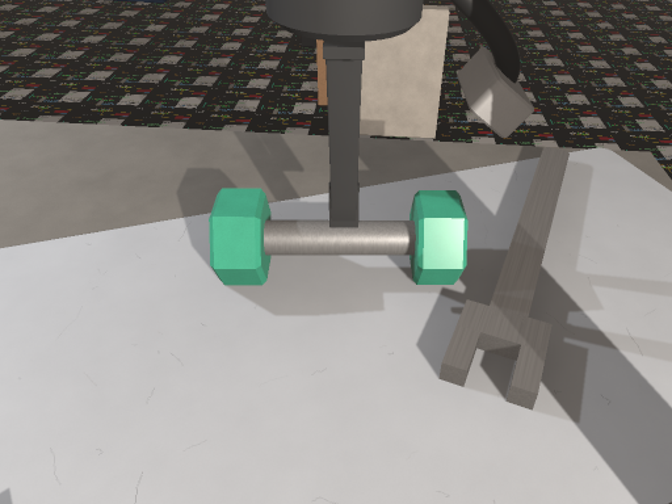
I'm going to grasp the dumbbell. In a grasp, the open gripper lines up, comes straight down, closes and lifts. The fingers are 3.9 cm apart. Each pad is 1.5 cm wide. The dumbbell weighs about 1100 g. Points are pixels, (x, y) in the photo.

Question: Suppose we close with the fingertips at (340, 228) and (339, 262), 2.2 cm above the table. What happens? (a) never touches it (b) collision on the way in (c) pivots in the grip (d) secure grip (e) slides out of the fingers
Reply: d
